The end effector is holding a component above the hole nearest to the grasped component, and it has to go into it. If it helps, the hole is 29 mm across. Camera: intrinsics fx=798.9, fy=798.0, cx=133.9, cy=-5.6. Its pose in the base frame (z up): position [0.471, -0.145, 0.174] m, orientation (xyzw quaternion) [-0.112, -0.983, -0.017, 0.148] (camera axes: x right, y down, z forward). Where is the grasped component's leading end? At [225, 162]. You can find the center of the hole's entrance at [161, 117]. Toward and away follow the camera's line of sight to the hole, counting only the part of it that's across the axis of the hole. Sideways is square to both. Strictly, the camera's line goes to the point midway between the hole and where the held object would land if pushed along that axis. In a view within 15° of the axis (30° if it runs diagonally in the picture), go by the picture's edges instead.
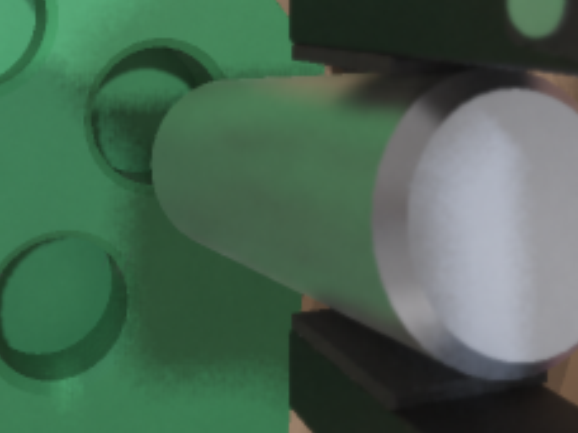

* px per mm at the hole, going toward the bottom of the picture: 4.9
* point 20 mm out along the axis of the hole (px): [196, 133]
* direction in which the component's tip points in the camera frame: [-0.28, 0.12, 0.95]
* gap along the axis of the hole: 3.85 cm
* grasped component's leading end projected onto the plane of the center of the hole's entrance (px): [150, 124]
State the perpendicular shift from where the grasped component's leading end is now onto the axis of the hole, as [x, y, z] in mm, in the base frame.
[-2.6, -1.0, 0.0]
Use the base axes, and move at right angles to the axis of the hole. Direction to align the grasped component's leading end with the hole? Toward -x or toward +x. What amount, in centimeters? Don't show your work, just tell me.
-x, 0.26 cm
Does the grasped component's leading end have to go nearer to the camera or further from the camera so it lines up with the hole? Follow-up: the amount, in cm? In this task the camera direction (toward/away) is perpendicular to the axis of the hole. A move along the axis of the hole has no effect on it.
further, 0.14 cm
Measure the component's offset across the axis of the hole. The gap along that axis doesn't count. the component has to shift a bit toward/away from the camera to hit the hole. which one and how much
away, 1.4 mm
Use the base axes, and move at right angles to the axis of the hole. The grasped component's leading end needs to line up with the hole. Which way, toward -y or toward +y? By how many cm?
-y, 0.10 cm
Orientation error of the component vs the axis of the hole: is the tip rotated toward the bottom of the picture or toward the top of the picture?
down
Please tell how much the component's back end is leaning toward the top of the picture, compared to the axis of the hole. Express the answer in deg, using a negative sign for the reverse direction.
+6
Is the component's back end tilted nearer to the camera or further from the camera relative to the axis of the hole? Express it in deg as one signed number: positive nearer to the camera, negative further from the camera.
+4
